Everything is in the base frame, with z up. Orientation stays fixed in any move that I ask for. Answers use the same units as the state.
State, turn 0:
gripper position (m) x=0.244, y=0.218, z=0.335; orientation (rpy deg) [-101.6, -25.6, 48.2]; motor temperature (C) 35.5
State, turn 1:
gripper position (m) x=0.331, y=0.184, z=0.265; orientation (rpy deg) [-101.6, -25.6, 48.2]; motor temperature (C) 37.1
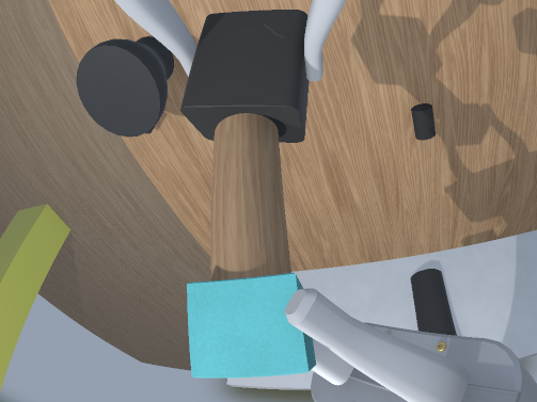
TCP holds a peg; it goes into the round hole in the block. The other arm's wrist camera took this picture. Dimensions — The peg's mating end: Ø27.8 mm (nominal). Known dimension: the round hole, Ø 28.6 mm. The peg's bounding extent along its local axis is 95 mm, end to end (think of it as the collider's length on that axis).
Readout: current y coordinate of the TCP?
0.184 m
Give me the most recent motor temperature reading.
37.1 C
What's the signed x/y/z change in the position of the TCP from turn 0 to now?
x=0.087, y=-0.034, z=-0.070
